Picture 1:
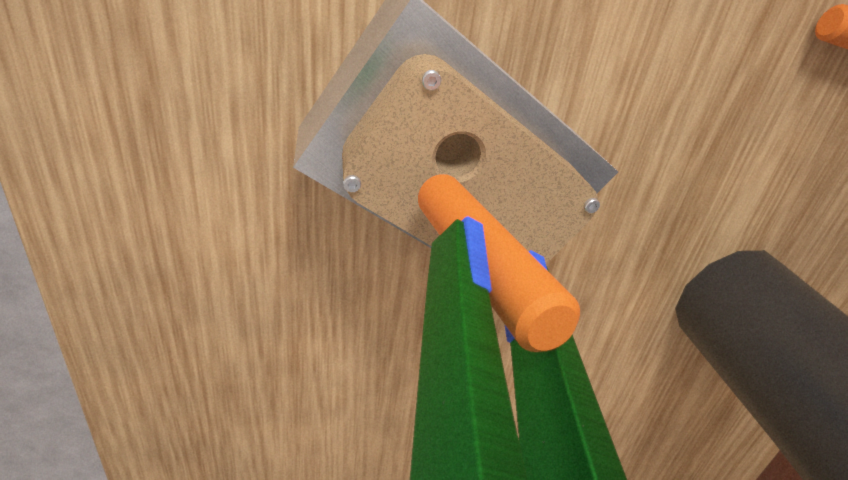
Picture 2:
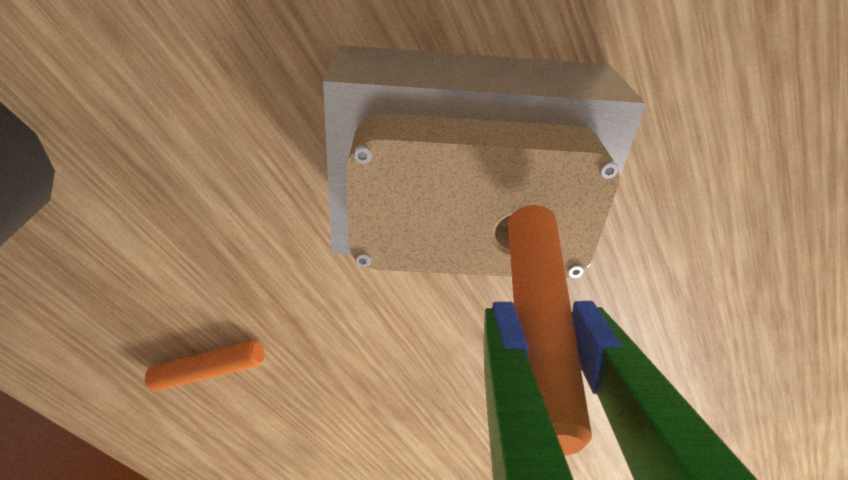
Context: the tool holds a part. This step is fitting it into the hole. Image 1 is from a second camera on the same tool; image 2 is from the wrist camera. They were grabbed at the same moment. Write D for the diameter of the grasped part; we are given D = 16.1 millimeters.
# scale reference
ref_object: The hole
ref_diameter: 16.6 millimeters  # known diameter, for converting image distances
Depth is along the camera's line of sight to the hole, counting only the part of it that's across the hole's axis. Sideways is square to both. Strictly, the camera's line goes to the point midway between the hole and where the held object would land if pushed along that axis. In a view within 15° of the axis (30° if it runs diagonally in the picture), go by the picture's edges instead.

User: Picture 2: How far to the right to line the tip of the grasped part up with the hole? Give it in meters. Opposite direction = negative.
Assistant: -0.0062

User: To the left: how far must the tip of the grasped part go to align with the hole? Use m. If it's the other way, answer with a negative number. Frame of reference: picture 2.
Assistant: +0.0062

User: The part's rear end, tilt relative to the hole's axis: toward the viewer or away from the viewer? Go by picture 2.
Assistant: away

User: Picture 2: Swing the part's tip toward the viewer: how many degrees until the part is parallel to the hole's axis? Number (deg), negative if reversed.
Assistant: -7

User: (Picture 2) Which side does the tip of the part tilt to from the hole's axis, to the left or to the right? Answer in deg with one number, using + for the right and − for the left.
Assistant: +7

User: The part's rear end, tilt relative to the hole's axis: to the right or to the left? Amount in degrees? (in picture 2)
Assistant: left, 7°

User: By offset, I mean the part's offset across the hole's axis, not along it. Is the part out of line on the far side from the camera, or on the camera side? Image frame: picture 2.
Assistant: On the camera side, 11.4 mm.

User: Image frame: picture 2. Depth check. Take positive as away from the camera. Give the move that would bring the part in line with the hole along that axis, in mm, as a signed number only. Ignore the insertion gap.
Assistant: +11.4

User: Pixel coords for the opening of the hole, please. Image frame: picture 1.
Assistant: [459, 157]

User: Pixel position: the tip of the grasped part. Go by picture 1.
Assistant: [438, 194]

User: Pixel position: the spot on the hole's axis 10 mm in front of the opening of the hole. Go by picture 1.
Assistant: [465, 169]

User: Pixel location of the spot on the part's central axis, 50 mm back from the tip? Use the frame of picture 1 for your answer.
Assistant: [498, 265]

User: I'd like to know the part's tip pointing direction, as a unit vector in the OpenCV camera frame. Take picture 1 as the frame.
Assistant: [-0.30, -0.46, 0.84]

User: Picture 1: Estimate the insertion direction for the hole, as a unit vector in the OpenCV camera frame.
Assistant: [-0.16, -0.54, 0.82]

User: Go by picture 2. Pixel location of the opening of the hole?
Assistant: [517, 234]

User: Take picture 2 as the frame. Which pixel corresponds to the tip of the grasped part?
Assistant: [531, 218]

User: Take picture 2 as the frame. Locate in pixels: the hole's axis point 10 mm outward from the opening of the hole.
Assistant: [522, 251]

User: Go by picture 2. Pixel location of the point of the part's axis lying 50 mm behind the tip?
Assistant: [546, 343]

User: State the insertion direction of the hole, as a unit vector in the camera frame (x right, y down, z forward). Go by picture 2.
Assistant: [-0.01, -0.60, 0.80]

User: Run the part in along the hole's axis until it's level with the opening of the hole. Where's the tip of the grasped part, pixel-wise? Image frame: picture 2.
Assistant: [527, 205]

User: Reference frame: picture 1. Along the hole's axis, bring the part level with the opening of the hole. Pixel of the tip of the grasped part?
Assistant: [434, 183]

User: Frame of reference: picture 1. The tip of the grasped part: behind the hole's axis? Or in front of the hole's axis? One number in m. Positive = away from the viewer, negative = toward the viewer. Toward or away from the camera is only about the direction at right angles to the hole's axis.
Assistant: +0.0051

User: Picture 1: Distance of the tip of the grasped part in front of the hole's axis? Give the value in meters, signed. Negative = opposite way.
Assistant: -0.0051
